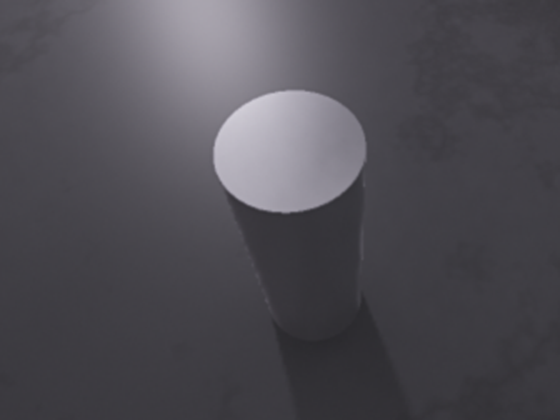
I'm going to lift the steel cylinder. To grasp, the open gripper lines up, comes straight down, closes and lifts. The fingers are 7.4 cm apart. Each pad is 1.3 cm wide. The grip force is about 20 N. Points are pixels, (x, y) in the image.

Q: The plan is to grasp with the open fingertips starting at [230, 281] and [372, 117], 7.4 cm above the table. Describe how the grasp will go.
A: It's held firmly, and lifts cleanly.
